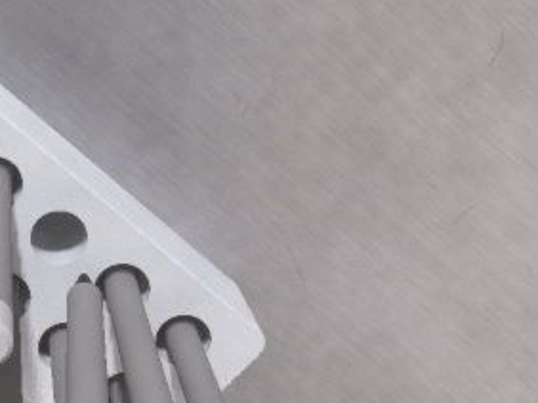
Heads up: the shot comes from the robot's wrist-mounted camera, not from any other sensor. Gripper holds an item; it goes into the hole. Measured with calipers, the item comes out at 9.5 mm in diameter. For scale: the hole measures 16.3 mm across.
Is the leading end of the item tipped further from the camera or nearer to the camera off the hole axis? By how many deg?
nearer, 3.1°
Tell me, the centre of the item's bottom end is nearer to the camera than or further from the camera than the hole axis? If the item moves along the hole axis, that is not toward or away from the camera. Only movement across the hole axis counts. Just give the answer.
further
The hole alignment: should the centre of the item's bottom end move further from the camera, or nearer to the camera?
nearer
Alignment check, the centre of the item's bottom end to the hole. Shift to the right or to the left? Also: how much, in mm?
left, 5.3 mm
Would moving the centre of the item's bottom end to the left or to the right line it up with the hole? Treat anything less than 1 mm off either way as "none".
left
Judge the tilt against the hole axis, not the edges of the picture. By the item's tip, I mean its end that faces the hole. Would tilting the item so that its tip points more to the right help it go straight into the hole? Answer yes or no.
no
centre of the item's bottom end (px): (83, 271)
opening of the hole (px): (58, 237)
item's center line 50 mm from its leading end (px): (86, 359)
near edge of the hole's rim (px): (54, 211)
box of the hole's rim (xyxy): [30, 210, 87, 264]
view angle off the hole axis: 19.5°
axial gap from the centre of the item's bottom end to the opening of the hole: 6.9 mm
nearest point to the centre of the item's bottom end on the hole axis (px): (60, 246)
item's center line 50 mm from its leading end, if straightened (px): (97, 347)
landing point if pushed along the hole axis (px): (81, 262)
